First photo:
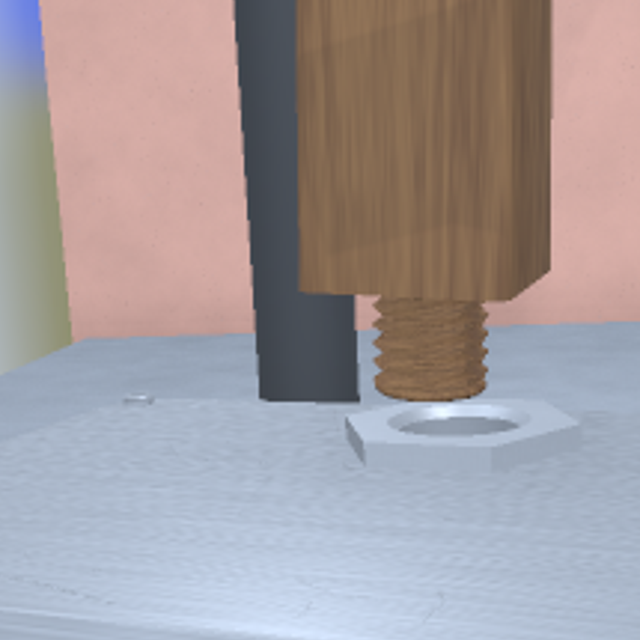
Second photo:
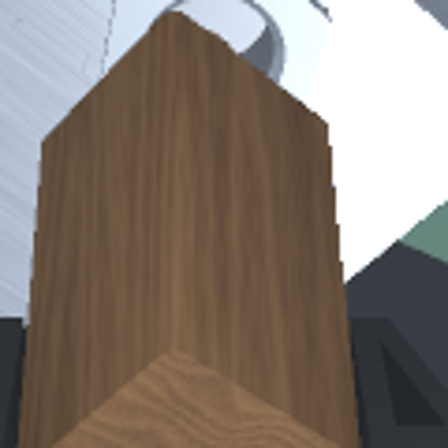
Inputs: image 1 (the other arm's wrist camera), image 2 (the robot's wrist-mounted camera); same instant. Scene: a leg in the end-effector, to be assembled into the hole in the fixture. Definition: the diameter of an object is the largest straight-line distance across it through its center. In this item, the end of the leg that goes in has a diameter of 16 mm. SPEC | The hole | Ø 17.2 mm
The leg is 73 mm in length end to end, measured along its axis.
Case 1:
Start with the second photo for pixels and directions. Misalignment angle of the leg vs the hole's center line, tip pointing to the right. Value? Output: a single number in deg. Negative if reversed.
0
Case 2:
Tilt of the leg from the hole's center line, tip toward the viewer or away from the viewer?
toward
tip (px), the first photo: [430, 388]
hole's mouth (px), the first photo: [459, 419]
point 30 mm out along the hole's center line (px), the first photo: [452, 201]
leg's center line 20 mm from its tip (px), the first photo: [430, 243]
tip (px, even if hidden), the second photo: [184, 72]
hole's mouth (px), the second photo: [213, 57]
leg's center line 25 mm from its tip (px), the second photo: [185, 184]
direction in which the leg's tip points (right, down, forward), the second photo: [-0.01, -0.71, 0.70]
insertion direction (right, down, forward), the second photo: [0.00, -0.66, 0.75]
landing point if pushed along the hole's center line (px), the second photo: [184, 55]
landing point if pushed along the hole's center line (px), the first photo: [431, 422]
